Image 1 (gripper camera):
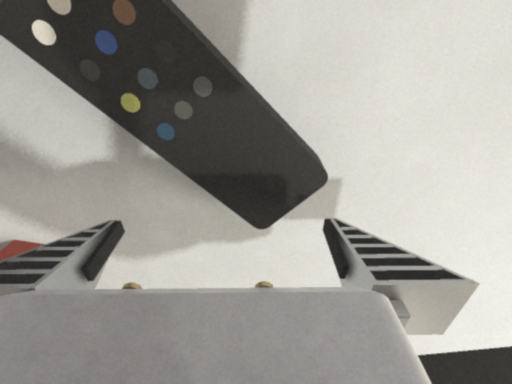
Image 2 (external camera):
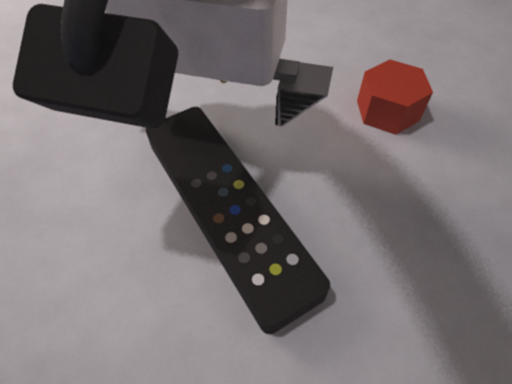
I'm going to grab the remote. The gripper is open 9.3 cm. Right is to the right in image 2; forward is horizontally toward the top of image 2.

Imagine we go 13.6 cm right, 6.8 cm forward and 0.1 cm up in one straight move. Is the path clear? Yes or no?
No
